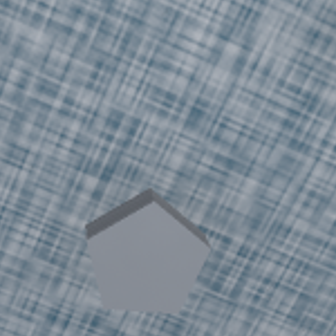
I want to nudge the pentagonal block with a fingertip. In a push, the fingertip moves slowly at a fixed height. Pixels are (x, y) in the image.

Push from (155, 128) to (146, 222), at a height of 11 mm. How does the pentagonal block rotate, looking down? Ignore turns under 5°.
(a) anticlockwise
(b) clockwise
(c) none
c
